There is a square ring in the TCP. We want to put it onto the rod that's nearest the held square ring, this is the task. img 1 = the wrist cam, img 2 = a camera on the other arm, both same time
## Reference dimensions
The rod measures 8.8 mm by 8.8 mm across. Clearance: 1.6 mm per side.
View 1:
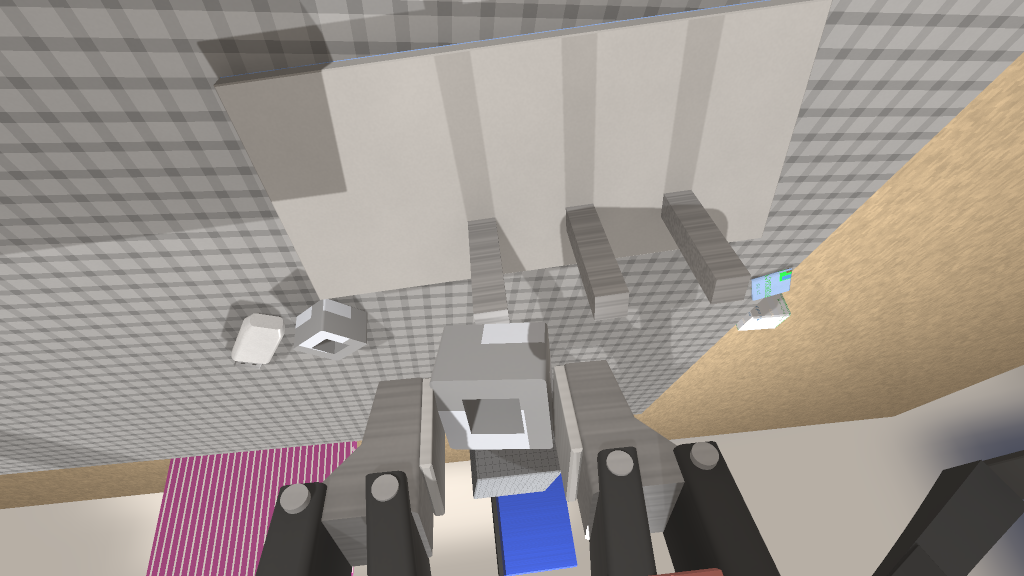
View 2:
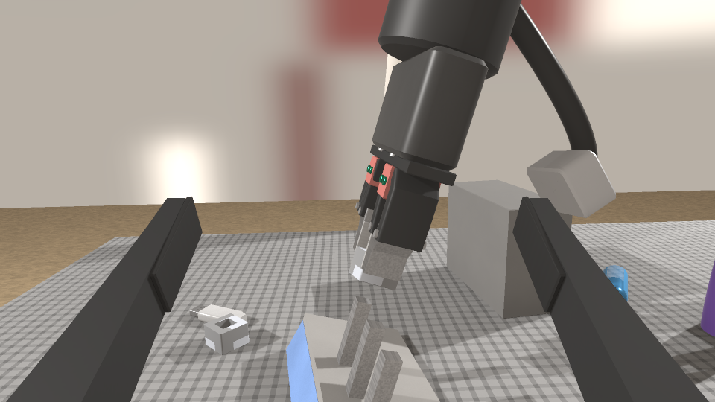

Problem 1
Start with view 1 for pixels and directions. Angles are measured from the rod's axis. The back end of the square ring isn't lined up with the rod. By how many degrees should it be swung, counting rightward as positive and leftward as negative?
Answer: +10°

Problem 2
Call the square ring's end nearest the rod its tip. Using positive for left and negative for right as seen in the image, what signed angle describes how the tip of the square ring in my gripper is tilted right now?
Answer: -10°

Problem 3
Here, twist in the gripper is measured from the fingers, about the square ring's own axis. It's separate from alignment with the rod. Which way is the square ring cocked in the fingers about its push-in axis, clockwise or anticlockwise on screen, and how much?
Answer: anticlockwise, 5°

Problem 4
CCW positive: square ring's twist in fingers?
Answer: +5°

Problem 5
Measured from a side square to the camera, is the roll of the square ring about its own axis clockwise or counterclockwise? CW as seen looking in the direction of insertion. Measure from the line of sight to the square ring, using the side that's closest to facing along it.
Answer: counterclockwise

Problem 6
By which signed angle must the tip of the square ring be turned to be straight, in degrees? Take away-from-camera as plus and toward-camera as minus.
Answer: -4°

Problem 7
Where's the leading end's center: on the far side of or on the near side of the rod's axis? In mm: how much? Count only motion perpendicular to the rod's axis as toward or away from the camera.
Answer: 0.9 mm to the near side

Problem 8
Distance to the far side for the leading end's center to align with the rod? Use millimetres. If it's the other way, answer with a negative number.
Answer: 0.9
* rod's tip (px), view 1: (492, 323)
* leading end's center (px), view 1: (501, 359)
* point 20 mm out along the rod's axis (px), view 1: (498, 385)
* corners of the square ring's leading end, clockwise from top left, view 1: (442, 324), (547, 321), (553, 390), (461, 392)
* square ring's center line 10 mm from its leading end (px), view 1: (497, 392)
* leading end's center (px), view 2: (371, 281)
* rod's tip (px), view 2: (363, 299)
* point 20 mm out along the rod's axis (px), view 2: (372, 269)
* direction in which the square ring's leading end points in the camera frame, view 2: [-0.30, 0.95, -0.03]
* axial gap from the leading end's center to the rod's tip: 13.1 mm
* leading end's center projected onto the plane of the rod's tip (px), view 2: (365, 301)
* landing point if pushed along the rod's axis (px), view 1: (496, 320)

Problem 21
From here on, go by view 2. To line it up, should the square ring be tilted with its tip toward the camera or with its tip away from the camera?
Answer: Tilt it 10° with its tip away from the camera.

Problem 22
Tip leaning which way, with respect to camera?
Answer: Toward the camera.
